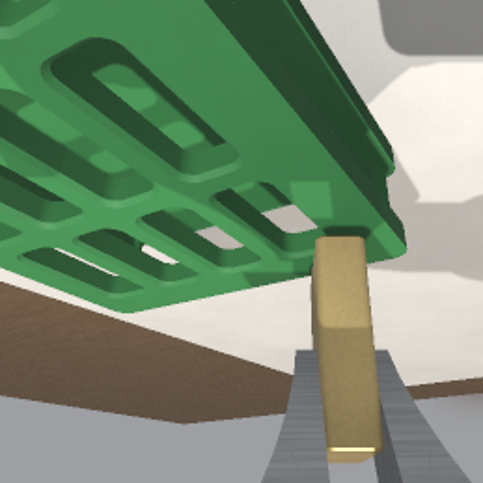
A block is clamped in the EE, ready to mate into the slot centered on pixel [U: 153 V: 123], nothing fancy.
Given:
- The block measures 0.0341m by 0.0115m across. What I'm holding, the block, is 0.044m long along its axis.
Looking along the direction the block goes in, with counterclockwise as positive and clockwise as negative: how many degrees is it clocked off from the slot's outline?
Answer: -29.1°
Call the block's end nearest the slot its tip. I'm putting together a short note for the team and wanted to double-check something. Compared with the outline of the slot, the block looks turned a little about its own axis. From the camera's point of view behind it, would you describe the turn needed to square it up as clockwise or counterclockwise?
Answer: Counterclockwise
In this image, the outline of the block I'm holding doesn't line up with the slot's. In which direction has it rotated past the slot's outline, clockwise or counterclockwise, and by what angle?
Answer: Clockwise, 29.1°.
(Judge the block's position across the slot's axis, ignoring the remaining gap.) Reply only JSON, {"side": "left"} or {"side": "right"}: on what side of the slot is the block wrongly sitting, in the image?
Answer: {"side": "right"}
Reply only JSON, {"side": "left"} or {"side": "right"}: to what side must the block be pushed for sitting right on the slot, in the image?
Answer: {"side": "left"}
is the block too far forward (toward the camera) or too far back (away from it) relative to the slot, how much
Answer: too far back, 50.0 mm
